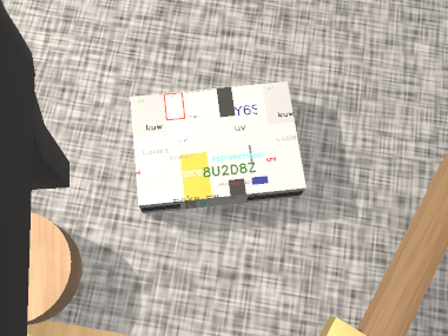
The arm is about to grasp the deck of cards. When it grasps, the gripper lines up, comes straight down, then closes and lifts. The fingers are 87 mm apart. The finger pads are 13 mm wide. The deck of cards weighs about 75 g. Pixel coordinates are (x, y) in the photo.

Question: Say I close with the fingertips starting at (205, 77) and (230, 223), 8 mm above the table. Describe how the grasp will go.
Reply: It's held firmly, and lifts cleanly.
